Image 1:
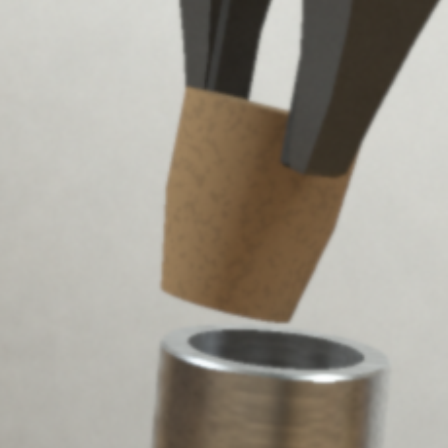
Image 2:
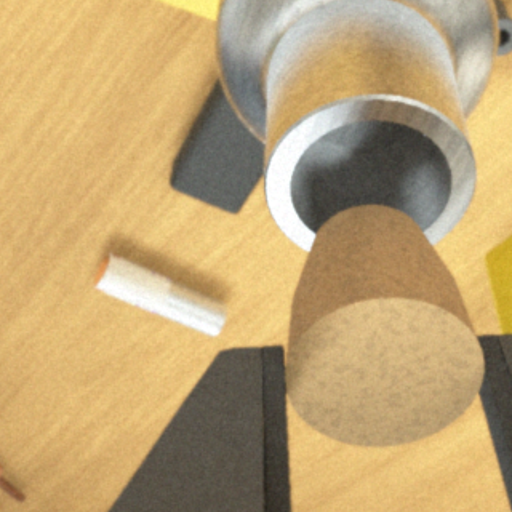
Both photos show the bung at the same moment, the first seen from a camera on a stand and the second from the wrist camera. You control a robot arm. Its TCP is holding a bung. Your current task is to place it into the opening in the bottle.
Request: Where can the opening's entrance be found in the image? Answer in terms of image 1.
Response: (275, 348)
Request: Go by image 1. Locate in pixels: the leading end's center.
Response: (225, 304)
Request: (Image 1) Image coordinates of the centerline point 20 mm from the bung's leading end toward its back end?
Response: (268, 136)
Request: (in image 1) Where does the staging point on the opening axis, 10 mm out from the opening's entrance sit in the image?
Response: (283, 264)
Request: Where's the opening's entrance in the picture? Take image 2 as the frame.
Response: (370, 190)
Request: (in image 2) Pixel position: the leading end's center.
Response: (369, 257)
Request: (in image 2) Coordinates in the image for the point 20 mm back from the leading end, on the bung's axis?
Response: (382, 358)
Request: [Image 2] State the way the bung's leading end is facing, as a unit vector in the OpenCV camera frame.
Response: [-0.06, -0.62, 0.78]
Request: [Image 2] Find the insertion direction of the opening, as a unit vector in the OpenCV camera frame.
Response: [-0.06, -0.75, 0.66]
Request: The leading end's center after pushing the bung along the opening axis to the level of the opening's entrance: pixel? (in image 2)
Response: (366, 230)
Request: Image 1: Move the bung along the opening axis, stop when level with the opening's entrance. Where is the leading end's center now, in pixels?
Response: (221, 348)
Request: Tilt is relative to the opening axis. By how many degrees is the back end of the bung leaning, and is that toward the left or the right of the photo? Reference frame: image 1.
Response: 9°, toward the right.
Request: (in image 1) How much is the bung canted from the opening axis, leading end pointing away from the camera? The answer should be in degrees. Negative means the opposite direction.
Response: -4
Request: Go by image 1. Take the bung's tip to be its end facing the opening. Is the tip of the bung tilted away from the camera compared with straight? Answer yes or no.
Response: no
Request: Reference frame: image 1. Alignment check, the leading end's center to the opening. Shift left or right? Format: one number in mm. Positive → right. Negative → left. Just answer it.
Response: +6.3
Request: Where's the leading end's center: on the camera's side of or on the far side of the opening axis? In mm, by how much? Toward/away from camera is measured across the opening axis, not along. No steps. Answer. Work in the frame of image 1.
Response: Camera's side, 2.6 mm
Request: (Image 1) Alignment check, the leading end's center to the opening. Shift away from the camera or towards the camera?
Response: Away
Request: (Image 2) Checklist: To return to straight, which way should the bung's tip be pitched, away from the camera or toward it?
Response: The tip should be pitched 10° toward the camera.
